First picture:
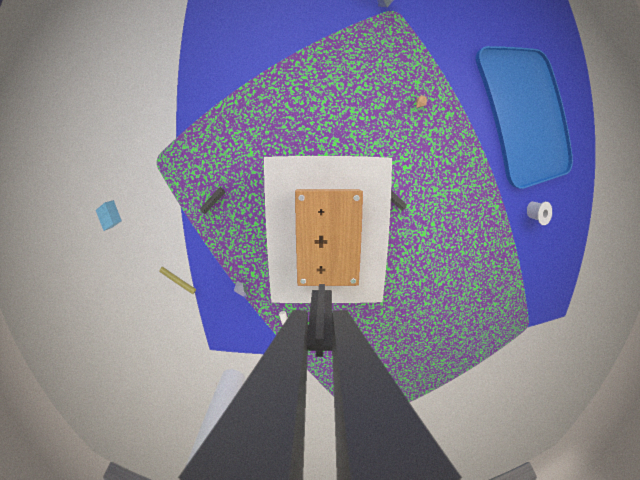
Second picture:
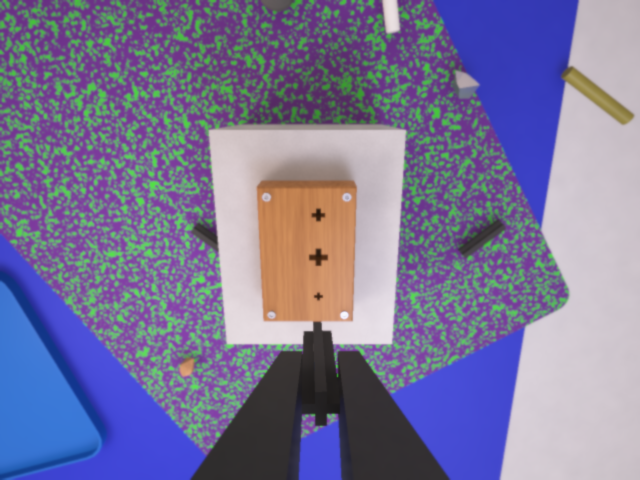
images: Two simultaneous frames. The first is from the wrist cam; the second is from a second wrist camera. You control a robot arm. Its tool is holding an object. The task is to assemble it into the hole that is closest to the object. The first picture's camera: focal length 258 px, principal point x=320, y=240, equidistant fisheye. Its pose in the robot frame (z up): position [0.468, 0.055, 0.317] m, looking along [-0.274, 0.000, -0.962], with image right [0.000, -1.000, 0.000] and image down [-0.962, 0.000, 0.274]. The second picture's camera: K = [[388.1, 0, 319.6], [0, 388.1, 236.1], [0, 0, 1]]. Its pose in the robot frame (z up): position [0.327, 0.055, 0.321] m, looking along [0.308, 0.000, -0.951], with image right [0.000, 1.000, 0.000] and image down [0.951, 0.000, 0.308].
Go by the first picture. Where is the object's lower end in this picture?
x=321, y=292
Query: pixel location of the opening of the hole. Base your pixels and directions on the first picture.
x=321, y=241
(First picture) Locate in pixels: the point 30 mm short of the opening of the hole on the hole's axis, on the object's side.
x=321, y=253
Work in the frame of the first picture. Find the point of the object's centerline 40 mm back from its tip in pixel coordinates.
x=319, y=345
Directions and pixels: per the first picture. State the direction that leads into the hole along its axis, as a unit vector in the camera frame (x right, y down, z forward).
[0.00, -0.27, 0.96]
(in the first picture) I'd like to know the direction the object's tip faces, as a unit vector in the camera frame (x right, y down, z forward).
[0.03, -0.35, 0.93]
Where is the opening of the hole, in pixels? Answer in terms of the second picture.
x=318, y=257
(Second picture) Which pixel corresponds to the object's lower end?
x=317, y=334
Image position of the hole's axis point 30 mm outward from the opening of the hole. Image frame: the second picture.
x=318, y=278
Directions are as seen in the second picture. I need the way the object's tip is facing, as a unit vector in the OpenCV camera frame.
[-0.03, -0.23, 0.97]
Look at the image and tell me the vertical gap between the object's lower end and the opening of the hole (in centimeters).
8.5 cm
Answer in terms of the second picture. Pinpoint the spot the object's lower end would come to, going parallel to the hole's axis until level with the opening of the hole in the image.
x=318, y=253
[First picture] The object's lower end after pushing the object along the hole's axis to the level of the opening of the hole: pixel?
x=321, y=244
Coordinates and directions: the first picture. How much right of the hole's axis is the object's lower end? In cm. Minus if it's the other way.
0.0
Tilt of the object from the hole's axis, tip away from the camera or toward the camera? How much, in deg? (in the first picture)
toward, 5 degrees
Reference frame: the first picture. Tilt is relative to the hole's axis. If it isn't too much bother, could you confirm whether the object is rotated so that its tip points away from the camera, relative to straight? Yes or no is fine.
No
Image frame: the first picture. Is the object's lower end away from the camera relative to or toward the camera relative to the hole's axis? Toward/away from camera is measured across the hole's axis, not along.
away
